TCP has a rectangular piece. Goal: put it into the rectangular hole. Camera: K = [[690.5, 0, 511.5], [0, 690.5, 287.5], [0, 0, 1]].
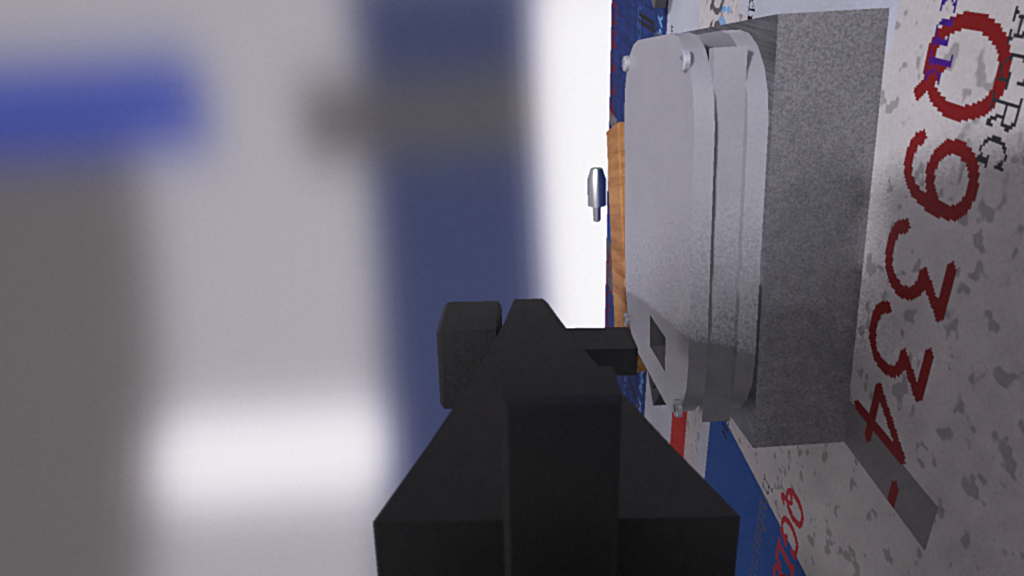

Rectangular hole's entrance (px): [657, 342]
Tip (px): [632, 350]
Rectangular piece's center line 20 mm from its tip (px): [551, 351]
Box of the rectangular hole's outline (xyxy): [649, 314, 665, 371]
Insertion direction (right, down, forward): [1.00, -0.06, 0.02]
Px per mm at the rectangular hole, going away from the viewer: 0.9

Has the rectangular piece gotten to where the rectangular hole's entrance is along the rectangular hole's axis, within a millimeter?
No

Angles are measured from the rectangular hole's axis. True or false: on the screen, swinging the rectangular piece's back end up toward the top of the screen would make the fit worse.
True

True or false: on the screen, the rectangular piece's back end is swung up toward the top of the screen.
True

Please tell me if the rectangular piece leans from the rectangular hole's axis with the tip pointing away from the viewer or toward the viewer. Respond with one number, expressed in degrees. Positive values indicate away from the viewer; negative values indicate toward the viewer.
-1

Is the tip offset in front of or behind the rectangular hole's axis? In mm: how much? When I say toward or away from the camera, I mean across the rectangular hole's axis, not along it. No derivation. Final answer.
4.3 mm in front

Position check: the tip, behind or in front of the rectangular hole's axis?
In front
